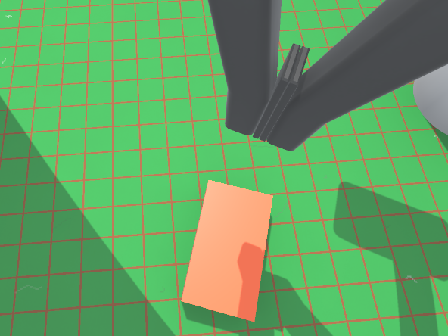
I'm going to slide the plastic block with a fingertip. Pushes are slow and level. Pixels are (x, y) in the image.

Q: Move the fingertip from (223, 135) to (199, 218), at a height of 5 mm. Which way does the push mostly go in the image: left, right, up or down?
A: down

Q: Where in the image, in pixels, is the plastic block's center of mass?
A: (227, 247)

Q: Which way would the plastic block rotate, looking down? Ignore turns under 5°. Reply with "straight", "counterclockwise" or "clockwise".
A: counterclockwise
